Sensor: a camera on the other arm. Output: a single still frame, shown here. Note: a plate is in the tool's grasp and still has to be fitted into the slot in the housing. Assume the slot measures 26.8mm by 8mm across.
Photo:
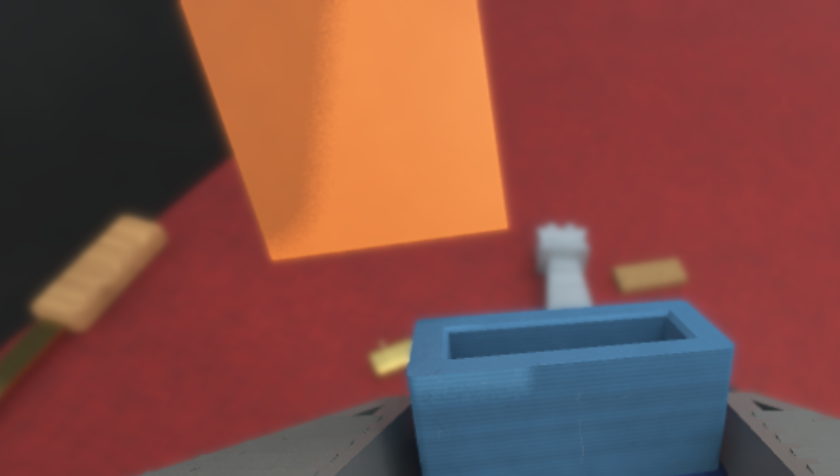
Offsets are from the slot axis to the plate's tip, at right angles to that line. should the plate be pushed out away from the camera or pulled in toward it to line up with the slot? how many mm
pulled in toward the camera, 6.0 mm
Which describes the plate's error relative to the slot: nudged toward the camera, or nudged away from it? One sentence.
It's nudged away from the camera.
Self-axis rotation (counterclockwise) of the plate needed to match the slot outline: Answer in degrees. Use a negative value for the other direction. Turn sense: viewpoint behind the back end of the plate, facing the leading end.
-1
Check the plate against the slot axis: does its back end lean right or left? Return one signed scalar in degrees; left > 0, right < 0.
5
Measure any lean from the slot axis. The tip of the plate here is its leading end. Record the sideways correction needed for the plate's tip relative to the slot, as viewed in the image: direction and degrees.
Left, 5°
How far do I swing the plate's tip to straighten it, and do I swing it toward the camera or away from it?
2°, toward the camera
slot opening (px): (566, 332)
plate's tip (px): (396, 238)
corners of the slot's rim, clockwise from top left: (448, 328), (666, 311), (690, 336), (447, 357)
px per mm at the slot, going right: 8.6
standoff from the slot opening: 10.2 mm
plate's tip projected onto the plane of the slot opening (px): (408, 324)
